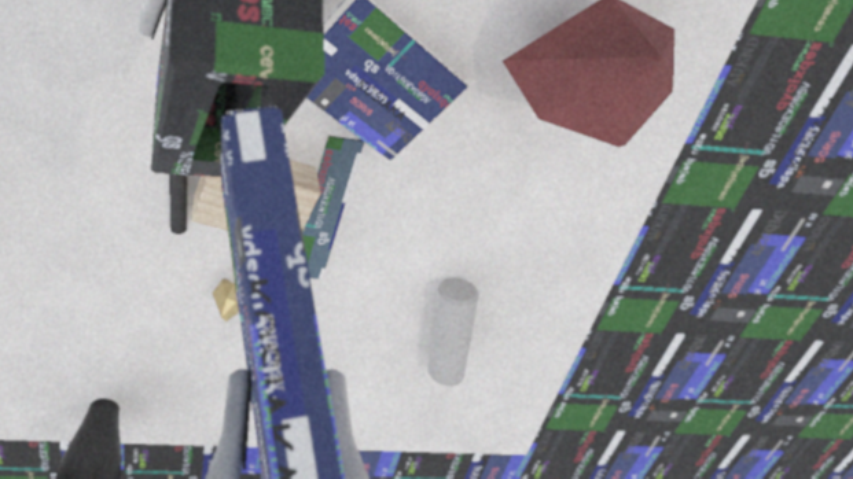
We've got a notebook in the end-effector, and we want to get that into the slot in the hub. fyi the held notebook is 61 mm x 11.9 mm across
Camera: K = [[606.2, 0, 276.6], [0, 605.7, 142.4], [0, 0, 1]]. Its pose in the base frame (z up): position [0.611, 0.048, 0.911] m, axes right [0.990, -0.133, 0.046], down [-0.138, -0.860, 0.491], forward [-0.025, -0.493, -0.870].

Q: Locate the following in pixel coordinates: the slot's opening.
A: (228, 129)
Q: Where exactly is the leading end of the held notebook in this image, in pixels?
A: (245, 150)
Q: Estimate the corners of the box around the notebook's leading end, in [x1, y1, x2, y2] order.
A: [223, 105, 276, 180]
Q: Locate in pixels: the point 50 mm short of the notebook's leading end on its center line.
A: (277, 365)
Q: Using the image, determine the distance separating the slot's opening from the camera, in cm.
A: 16.2 cm
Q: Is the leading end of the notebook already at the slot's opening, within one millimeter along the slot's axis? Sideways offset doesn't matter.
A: no
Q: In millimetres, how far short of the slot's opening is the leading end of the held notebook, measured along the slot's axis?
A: 9.1 mm
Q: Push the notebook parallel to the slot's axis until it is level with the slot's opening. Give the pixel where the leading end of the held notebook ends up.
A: (245, 115)
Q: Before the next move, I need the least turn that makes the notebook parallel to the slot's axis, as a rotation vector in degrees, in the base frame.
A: [-3, -6, -6]
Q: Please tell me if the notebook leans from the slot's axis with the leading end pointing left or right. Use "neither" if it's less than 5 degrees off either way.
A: left
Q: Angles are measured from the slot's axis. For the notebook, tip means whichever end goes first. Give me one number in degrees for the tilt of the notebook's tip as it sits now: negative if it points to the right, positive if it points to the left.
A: +9°
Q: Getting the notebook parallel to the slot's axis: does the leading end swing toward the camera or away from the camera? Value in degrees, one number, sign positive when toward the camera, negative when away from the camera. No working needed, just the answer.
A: -1
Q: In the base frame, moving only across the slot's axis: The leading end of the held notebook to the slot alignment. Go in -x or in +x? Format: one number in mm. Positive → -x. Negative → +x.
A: 5.8
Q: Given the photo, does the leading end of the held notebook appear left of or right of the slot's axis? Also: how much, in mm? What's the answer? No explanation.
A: right, 4.3 mm
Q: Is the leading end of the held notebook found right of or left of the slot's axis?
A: right
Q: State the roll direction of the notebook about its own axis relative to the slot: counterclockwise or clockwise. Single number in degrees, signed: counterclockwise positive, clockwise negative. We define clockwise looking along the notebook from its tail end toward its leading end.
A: 8
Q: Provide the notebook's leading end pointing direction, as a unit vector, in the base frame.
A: [-0.03, 0.70, -0.71]
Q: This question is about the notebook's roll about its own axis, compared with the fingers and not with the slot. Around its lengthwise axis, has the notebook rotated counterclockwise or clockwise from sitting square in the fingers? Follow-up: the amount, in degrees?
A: clockwise, 6 degrees
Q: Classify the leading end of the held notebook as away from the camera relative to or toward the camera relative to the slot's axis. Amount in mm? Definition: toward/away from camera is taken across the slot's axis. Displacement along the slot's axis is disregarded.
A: toward, 11.5 mm
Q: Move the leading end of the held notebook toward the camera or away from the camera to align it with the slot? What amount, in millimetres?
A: away, 11.5 mm
